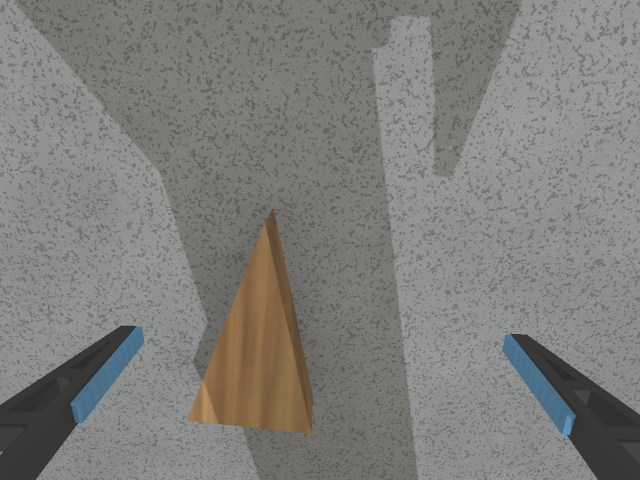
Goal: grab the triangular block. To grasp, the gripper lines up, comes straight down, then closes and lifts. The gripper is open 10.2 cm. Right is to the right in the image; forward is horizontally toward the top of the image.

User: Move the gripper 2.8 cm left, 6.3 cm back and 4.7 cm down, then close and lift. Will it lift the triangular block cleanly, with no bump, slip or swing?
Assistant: Yes.
